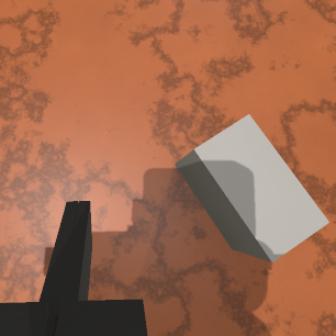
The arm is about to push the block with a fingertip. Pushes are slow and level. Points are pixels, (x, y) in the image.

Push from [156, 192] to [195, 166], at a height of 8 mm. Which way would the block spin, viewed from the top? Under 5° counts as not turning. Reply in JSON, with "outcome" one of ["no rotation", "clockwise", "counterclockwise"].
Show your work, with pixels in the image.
In the image, it goes mostly right.
The center of mass is at [239, 188]. Projected to the push's height, it's at [228, 190].
The push's line passes above the center of mass.
Pushing right, above the center of mass, turns it clockwise.
Answer: {"outcome": "clockwise"}
